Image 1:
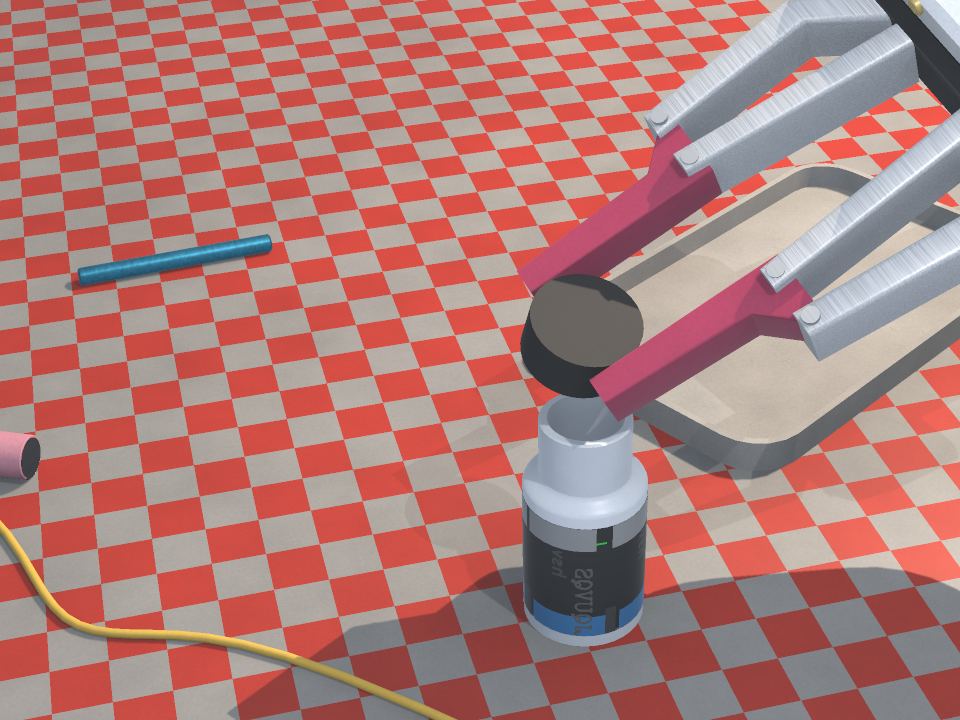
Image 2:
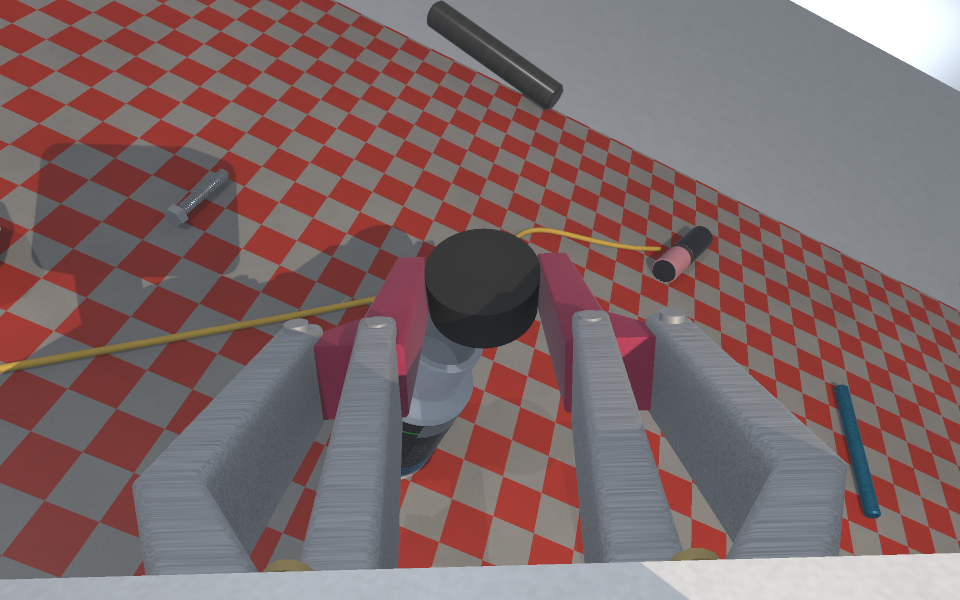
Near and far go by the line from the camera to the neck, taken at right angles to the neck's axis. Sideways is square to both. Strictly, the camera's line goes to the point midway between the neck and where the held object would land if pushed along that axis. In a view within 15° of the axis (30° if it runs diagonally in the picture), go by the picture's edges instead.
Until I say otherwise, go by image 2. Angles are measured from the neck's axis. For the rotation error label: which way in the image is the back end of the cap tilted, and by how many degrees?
Left, 20°

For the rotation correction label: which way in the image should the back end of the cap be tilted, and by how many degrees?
Right, 20°

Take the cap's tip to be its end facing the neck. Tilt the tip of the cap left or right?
Left

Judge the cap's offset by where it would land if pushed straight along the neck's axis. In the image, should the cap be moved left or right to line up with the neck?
Left

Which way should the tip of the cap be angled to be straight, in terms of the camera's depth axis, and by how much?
Toward the camera, 9°

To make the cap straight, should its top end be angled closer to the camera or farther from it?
It should be angled farther from the camera.

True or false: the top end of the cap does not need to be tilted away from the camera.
False
